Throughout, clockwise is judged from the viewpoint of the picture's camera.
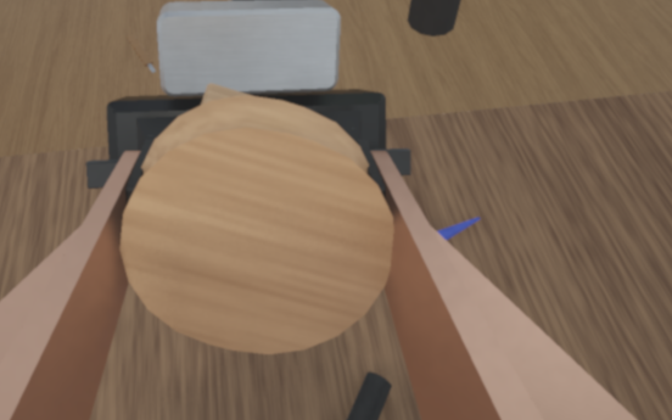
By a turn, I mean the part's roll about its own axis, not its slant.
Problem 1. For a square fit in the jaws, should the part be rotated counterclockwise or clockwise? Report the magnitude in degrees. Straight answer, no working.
counterclockwise, 18 deg
